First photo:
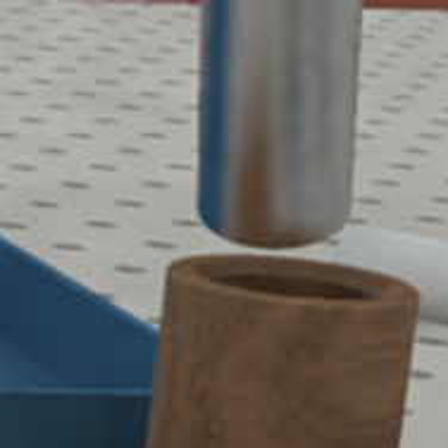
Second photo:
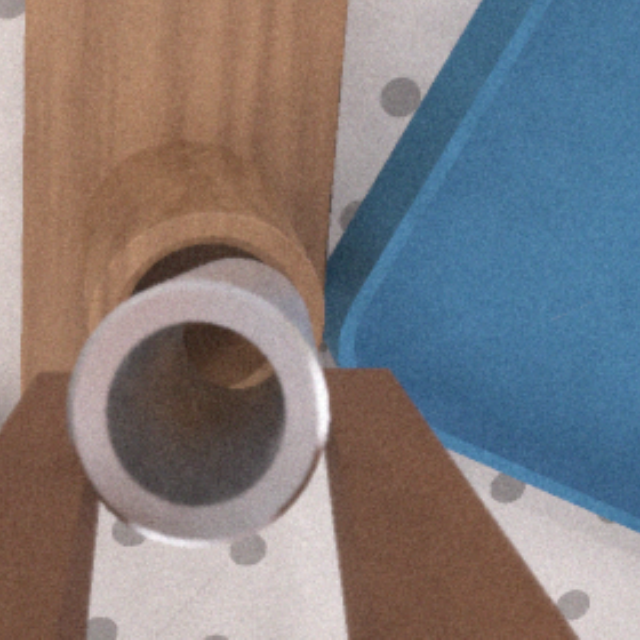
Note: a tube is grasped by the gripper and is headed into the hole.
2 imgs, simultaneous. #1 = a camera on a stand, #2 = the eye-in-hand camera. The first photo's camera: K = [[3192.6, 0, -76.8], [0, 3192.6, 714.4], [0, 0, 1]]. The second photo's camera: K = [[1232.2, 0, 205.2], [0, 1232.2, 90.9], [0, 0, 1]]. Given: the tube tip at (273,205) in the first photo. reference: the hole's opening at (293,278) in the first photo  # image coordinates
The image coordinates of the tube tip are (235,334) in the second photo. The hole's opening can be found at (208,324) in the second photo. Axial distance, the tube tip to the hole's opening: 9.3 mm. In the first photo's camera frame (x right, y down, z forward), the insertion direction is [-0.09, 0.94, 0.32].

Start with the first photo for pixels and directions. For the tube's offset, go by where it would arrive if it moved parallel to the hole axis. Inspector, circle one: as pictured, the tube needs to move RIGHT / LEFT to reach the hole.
Right
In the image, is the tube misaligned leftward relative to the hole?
Yes
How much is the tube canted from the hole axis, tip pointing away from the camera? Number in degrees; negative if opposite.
24.6
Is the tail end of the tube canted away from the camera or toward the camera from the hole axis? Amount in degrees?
toward, 24.6 deg
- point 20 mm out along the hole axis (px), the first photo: (312,125)
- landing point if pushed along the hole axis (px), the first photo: (265,277)
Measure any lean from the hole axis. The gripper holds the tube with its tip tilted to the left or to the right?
The tip is tilted to the right.
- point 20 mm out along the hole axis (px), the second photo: (229,397)
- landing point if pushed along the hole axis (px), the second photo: (225,303)
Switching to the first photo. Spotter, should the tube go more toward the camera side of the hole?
No
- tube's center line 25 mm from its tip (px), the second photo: (225,354)
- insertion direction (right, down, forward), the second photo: [-0.13, -0.27, 0.95]
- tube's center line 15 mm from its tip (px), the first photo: (277,105)
